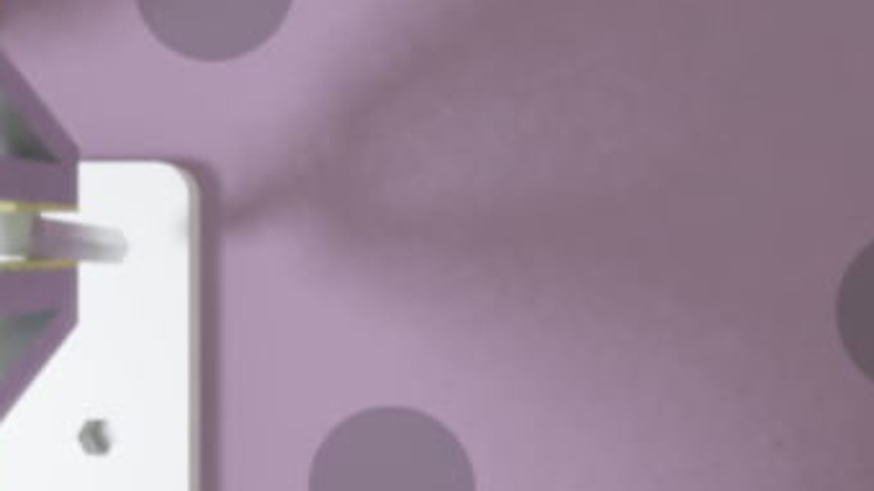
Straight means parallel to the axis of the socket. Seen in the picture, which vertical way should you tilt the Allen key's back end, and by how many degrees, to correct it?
Down, 2°
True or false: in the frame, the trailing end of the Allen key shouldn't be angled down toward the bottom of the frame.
False
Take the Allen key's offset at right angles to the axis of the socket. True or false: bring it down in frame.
True
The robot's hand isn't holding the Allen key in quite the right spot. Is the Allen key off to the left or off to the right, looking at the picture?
It's off to the right.
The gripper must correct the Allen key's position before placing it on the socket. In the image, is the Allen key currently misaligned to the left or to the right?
To the right
